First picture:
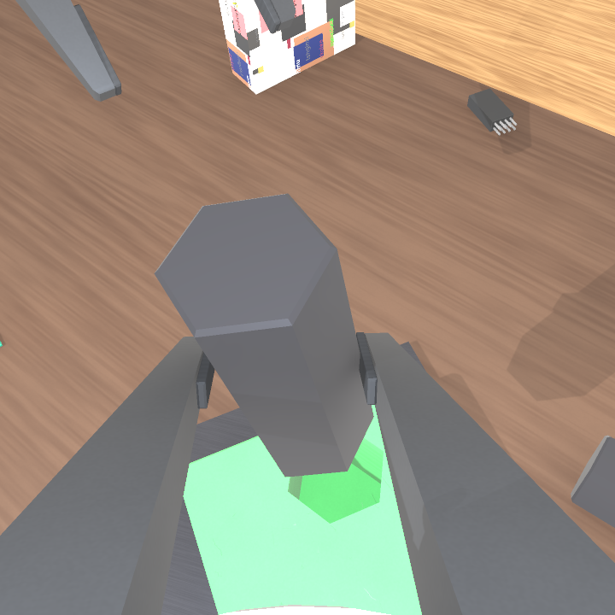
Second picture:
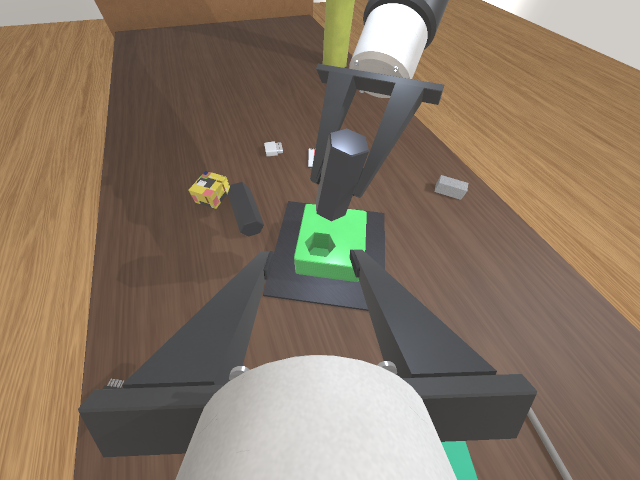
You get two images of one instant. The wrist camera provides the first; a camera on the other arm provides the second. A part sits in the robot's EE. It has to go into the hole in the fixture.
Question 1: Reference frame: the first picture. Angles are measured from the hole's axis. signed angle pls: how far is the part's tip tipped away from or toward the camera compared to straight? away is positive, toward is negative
+2°
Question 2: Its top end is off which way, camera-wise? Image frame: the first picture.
Toward the camera.
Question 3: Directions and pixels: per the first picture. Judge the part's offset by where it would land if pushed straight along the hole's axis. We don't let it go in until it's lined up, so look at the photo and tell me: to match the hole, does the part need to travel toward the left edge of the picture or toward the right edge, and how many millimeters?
Toward the right edge, 5.3 mm
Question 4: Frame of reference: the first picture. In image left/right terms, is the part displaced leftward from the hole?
Yes
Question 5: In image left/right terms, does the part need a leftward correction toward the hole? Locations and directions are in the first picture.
No
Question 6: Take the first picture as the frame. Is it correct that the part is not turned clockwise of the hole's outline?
No
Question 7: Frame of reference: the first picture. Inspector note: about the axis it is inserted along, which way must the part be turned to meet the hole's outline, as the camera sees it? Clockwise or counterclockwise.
counterclockwise
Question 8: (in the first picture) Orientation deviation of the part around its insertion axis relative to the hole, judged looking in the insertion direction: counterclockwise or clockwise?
clockwise
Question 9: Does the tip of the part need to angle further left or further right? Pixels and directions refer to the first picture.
Further left
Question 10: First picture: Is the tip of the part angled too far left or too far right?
Too far right
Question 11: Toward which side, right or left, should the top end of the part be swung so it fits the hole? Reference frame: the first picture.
right
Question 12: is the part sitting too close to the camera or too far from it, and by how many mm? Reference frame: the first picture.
too close to the camera, 8.0 mm
